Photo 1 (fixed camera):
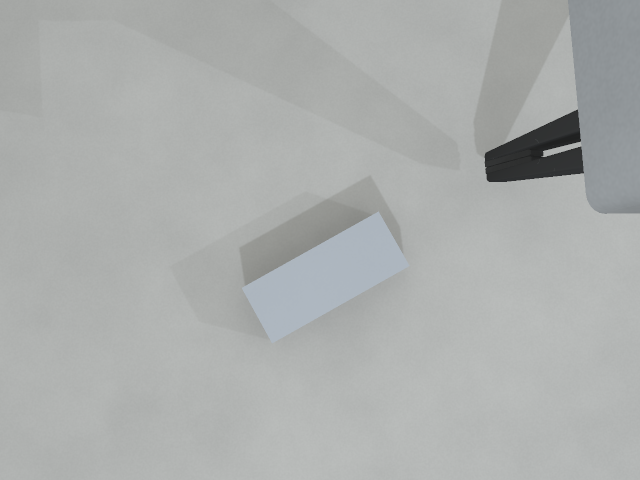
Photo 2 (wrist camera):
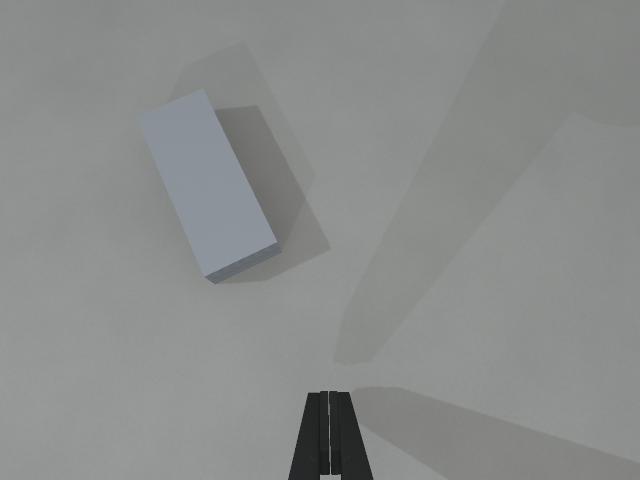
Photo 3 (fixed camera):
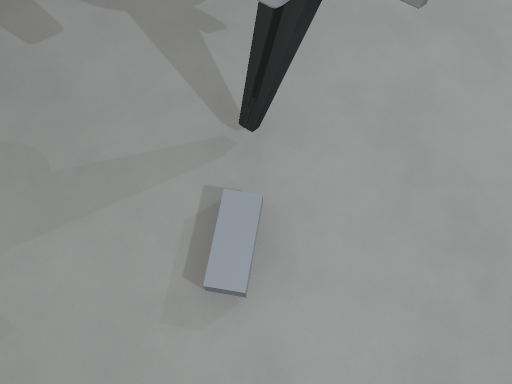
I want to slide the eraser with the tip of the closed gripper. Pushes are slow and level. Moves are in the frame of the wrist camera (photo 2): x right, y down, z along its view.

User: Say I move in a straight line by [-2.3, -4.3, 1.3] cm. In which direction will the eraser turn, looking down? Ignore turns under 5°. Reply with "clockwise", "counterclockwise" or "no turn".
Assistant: no turn

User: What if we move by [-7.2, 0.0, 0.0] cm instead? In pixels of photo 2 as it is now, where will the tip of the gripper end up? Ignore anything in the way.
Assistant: [59, 401]
